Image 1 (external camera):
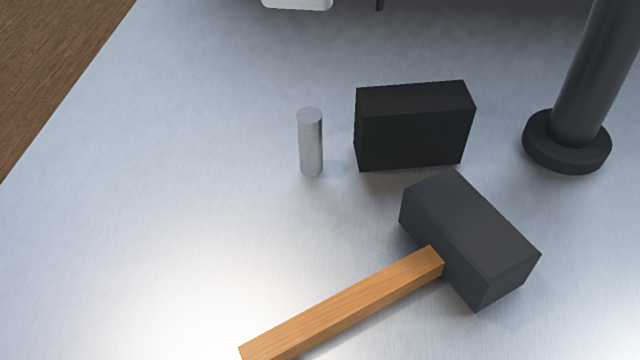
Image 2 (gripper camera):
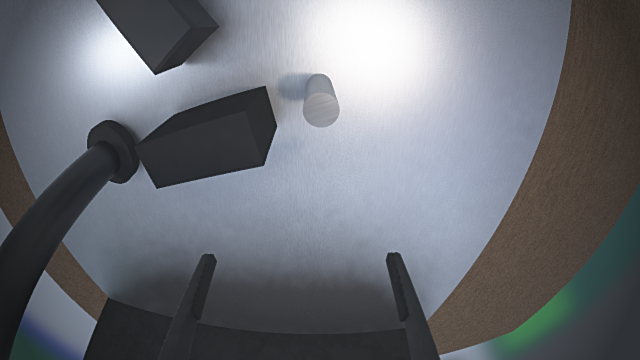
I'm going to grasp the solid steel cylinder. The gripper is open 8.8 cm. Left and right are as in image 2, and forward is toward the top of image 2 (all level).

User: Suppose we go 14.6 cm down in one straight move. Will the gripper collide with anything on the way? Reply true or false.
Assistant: true
